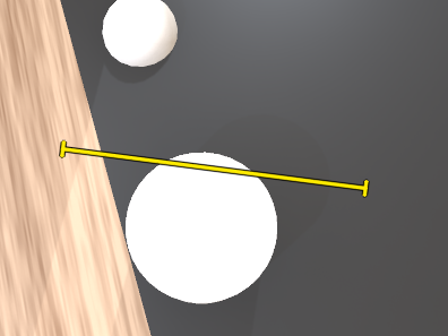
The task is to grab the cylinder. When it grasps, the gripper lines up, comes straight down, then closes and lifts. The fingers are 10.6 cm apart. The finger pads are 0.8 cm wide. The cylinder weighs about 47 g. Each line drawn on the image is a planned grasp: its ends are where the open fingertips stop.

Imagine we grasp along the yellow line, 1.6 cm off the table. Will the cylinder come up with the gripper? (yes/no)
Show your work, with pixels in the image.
Open fingertips: (62, 149) and (365, 188)
Way in: clear.
The fingers overlap it by 1.5 cm from their tips.
They only catch its edge, so the first finger pushes it aside.
Answer: no
